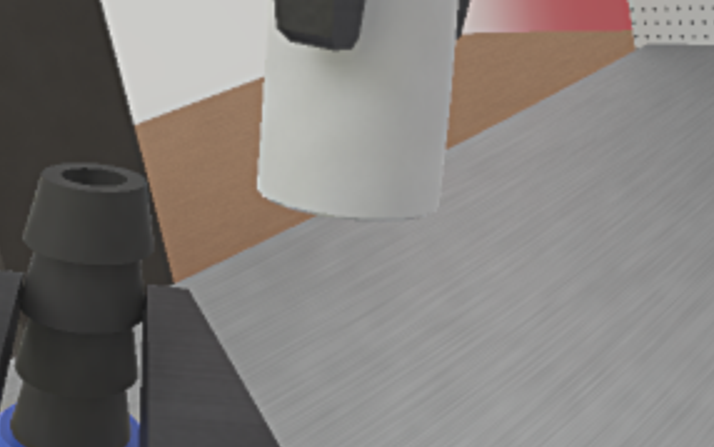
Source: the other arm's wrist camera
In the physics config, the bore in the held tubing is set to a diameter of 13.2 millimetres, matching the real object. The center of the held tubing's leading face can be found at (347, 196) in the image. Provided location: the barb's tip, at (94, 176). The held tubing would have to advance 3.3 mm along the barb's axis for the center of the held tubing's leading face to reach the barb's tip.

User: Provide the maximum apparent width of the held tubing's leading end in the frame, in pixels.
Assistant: 182
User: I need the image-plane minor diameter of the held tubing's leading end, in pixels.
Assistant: 44
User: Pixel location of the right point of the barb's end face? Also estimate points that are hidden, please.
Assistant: (146, 183)
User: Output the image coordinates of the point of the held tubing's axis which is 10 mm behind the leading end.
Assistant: (358, 78)
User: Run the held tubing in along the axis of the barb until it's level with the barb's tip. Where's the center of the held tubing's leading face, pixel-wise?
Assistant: (341, 233)
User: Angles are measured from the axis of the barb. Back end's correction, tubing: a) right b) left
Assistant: a
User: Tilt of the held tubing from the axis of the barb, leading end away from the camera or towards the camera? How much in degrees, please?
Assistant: 1.3° towards
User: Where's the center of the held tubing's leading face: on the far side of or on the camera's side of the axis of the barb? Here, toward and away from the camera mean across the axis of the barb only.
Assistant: Camera's side
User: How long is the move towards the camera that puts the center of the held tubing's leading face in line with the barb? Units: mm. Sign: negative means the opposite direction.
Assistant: -8.3
